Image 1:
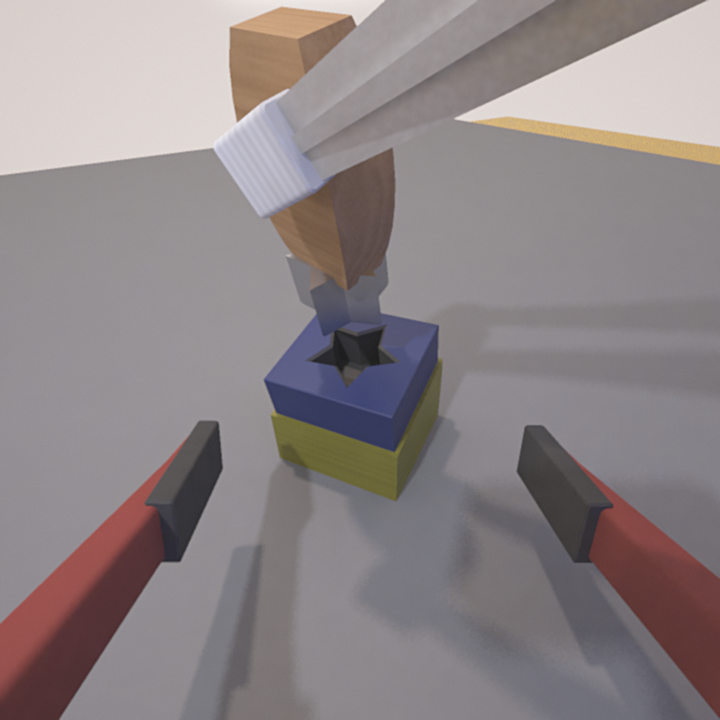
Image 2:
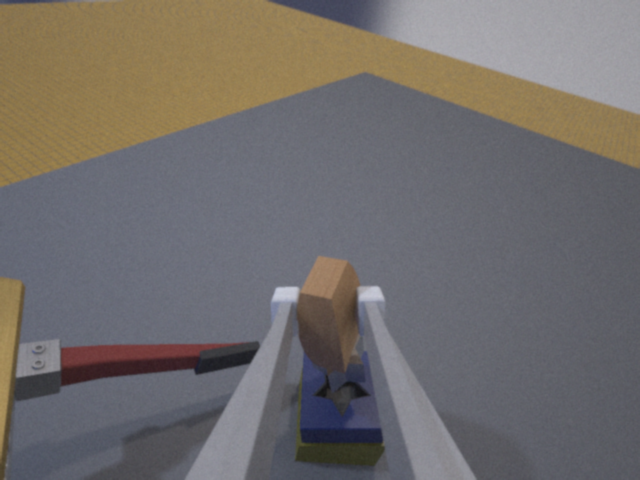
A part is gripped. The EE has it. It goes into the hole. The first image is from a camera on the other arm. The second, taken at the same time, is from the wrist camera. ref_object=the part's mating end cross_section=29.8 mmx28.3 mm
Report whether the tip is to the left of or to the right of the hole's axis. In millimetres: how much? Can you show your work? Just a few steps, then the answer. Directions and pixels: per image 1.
Tip at (347,304), hole at (354,350)
Gap along the axis ≈ 20.7 mm
Pushed straight in, it lands at (354,350)
Its miss has a component of 0.3 px to the right
Scale that way ≈ 2.8 px/mm
Offset = 0.3 / 2.8 = 0.1 mm
Answer: right, 0.1 mm
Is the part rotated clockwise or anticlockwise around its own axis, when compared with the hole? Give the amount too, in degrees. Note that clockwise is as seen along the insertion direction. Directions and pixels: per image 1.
clockwise, 20°
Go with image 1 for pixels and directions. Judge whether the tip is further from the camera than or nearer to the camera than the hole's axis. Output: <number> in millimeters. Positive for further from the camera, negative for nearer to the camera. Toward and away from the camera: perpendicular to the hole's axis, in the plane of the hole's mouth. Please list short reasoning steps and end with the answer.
Image 1: tip at (347,304), hole at (354,350)
Image 2: tip at (341,367), hole at (341,386)
Let g be the gap along the axis, d the offset away from image 1's camera, and s the offset to the right in image 1
s ≈ 0.1 mm
In image 1 it looks 15.1 mm out along the axis: 0.73 g + 0.68 d = 15.1
In image 2 it looks 0.0 mm across the axis (right is positive): 0.81 d + 0.58 s = 0.0
Solving: g = 20.8 mm, d = -0.1 mm
Answer: -0.1
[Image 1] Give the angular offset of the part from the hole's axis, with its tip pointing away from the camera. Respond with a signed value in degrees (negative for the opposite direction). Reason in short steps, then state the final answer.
If it were straight, the part would be seen about 53° from end-on
It's seen about 47° from end-on
Its rear end leans 53 - 47 = 6° nearer to the camera, so its tip points further from the camera
Answer: 6
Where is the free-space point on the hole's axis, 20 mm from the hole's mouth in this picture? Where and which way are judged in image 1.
(347,305)
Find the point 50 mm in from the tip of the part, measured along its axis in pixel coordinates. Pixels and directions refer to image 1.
(315,151)
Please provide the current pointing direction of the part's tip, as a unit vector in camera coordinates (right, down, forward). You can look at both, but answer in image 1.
[0.13, 0.62, 0.77]
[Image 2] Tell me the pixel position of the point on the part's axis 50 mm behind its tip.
(331,312)
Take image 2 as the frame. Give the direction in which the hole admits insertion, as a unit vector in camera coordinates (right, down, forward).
[0.02, 0.76, 0.65]
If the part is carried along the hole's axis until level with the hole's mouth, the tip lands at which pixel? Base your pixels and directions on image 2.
(341,386)
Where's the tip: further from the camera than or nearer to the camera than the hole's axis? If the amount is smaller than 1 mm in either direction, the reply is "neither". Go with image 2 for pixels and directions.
neither
